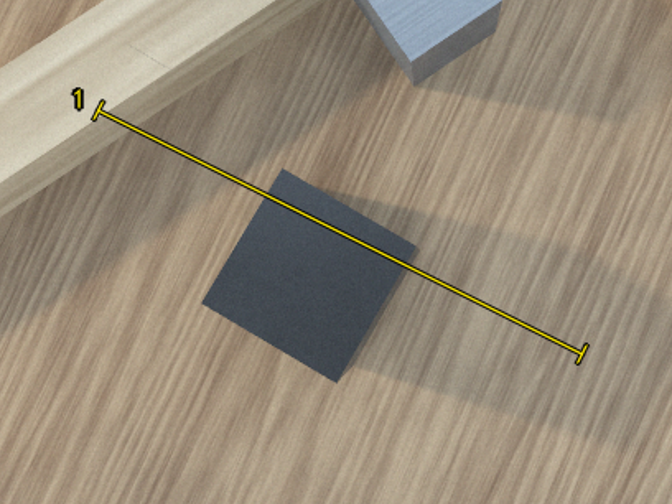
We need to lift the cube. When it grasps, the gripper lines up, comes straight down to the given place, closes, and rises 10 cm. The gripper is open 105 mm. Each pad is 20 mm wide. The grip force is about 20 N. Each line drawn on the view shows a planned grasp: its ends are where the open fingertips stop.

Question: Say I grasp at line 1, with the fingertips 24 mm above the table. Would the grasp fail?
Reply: No.
